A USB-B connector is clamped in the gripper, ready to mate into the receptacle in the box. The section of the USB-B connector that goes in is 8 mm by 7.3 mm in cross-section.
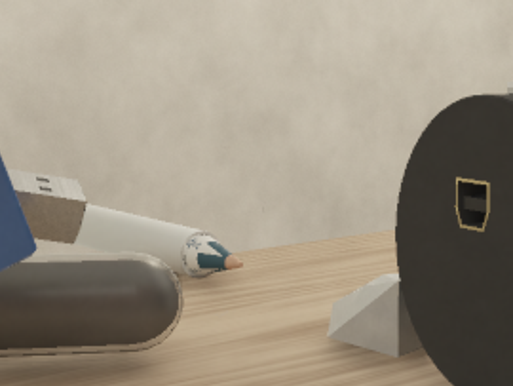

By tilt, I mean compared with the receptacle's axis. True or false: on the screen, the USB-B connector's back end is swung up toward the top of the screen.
True
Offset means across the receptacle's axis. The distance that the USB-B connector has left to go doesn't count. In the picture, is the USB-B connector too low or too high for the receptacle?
It's too high in the picture.
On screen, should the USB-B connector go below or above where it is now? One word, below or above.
below
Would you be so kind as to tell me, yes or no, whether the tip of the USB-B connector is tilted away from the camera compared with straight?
No
